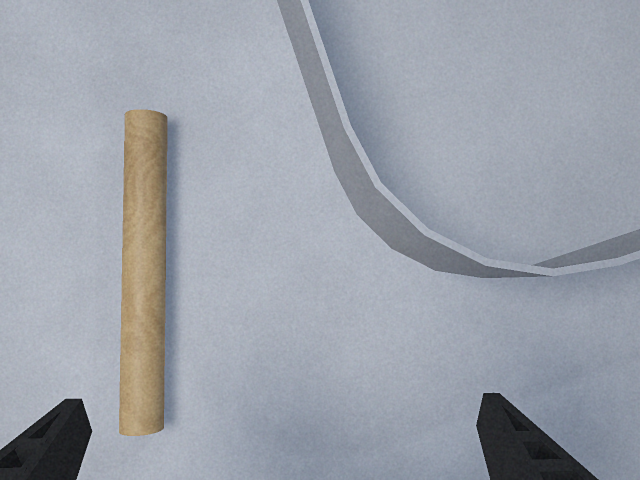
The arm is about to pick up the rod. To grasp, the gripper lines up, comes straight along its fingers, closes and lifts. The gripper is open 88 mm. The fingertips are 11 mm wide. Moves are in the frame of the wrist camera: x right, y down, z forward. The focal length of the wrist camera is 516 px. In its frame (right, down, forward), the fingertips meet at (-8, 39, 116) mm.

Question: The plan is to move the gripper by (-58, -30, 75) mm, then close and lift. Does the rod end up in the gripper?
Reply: No

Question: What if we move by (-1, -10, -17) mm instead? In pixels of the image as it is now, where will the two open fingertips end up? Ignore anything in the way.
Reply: (43, 391) and (503, 385)

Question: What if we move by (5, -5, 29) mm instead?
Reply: (151, 363) and (465, 359)
